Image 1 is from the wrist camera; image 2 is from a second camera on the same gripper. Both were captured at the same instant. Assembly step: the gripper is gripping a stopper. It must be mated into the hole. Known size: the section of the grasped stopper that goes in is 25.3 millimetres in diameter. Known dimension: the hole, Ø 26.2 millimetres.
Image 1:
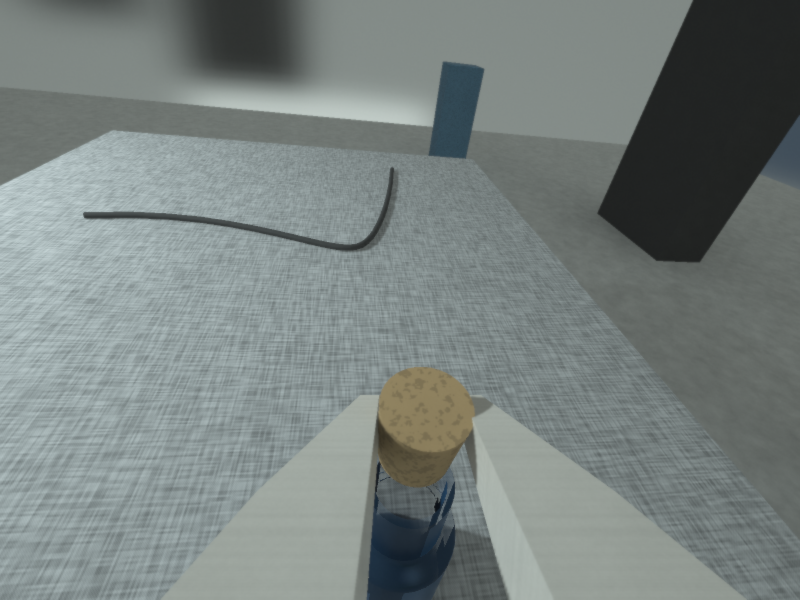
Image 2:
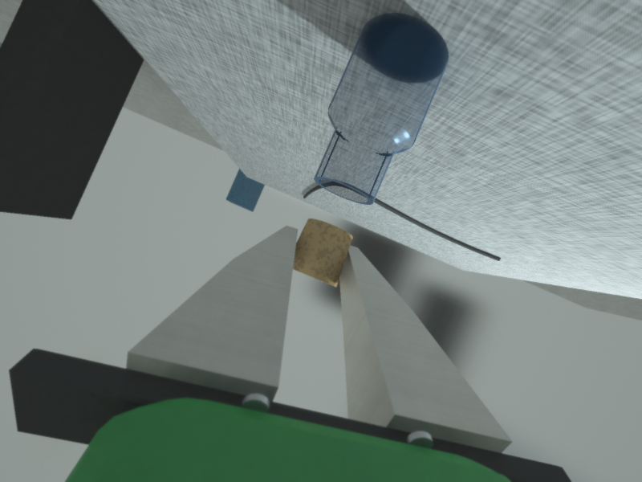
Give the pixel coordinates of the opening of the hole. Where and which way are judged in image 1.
(410, 480)
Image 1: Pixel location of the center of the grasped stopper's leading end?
(414, 448)
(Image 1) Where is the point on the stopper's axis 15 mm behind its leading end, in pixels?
(421, 424)
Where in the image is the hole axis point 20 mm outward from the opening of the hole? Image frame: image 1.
(418, 448)
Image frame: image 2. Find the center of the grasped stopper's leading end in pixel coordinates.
(330, 228)
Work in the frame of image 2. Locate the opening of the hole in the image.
(343, 191)
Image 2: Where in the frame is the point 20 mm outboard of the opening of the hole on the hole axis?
(327, 228)
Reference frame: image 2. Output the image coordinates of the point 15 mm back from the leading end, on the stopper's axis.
(318, 256)
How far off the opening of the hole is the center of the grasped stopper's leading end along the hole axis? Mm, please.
20 mm
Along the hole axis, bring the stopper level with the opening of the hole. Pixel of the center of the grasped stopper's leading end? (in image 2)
(345, 192)
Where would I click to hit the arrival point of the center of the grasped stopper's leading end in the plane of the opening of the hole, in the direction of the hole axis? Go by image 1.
(407, 480)
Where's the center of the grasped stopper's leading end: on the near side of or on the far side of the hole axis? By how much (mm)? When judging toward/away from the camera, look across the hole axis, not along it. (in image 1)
0 mm
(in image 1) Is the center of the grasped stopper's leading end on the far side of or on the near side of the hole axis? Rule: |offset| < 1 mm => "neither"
neither
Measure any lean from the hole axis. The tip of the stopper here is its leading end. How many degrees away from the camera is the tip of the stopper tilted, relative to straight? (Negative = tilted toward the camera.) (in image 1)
5°
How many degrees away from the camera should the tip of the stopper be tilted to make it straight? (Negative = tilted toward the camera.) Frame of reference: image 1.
-5°
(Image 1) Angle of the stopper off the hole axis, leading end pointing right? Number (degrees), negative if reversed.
-2
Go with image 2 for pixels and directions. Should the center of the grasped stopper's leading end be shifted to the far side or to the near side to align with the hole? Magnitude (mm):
0 mm
